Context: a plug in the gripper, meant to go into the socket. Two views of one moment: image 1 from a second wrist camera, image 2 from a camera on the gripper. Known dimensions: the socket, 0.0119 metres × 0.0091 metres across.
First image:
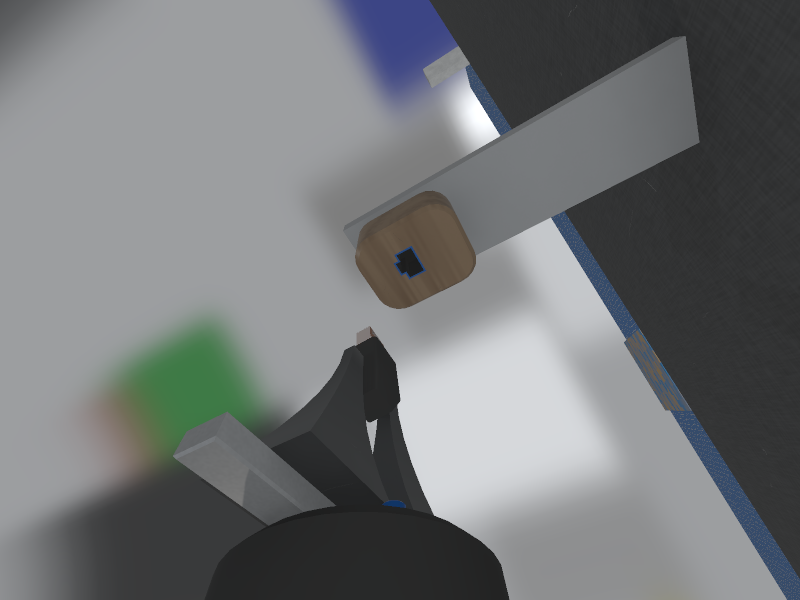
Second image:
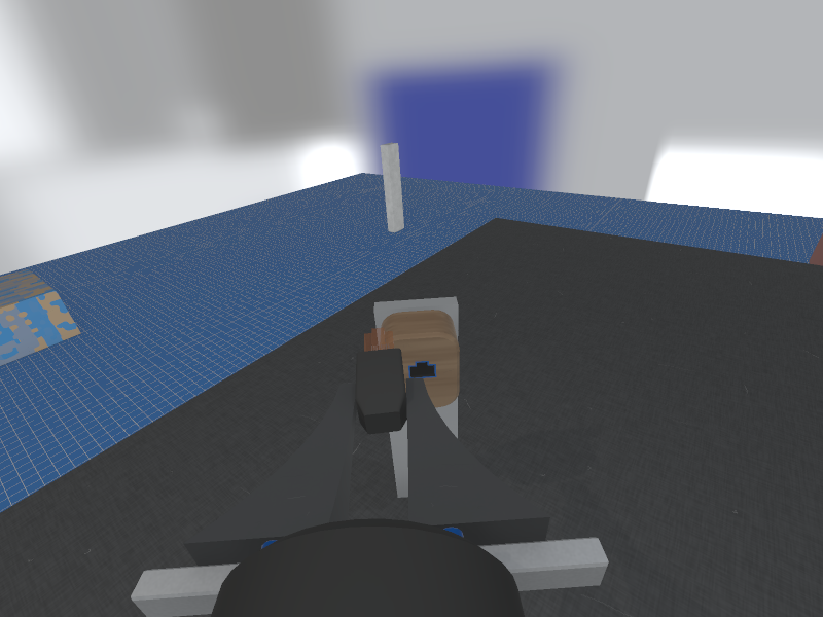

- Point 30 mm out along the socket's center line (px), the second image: (426, 417)
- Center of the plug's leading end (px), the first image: (370, 339)
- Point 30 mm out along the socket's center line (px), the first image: (414, 298)
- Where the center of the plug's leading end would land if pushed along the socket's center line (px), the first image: (371, 322)
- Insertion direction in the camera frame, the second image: [-0.04, -0.51, 0.86]
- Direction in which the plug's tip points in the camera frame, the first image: [-0.09, -0.42, 0.90]

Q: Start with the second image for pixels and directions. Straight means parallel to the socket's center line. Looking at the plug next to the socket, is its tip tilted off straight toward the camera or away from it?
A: Its tip is tilted off toward the camera.

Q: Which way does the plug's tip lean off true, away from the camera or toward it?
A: Toward
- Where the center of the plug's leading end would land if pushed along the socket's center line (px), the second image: (380, 321)

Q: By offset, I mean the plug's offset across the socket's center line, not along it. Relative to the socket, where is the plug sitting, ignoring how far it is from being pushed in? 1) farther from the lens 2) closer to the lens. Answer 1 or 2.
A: 2

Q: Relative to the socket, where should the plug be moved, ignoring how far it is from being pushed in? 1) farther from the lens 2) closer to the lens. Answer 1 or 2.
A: 1

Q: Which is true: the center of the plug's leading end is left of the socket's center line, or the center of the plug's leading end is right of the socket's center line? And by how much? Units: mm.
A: Left, 19 mm

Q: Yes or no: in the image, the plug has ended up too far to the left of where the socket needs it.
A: Yes

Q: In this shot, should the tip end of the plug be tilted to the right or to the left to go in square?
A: It should be tilted to the right.

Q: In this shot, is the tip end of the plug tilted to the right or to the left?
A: It's tilted to the left.
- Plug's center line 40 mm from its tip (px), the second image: (382, 414)
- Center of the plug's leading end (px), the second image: (379, 338)
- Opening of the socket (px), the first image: (410, 262)
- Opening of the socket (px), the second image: (422, 371)
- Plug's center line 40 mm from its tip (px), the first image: (372, 398)
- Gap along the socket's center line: 13 mm
